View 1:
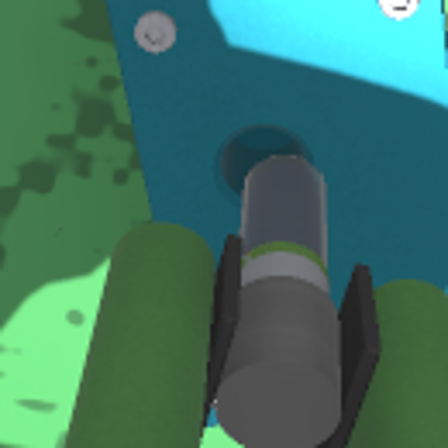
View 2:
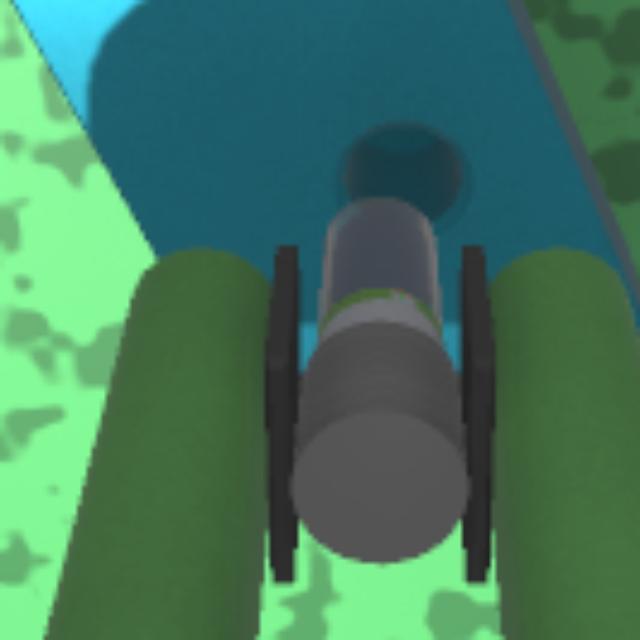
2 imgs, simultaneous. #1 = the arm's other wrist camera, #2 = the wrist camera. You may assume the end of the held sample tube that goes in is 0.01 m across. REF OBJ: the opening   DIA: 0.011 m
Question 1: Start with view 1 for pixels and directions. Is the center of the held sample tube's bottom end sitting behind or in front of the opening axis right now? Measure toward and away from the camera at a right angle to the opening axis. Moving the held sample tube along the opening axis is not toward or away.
in front
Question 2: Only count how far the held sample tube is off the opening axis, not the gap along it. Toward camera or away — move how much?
1.5 mm away from the camera.
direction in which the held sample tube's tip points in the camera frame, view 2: [0.00, -0.30, 0.95]
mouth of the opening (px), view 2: (403, 184)
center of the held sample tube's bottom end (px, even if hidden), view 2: (380, 243)
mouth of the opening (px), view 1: (263, 169)
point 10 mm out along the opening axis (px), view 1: (262, 208)
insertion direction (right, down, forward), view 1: [0.00, -0.39, 0.92]
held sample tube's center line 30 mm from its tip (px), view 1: (279, 356)
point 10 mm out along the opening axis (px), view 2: (405, 241)
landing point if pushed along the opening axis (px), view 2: (380, 204)
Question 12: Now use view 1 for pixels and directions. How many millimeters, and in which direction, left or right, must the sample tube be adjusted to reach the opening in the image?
2.7 mm, left
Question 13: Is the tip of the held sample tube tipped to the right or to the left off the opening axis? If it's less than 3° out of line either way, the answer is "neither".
neither
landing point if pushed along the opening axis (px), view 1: (284, 159)
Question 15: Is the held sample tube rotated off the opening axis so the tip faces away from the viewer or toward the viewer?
toward
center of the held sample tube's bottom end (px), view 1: (284, 185)
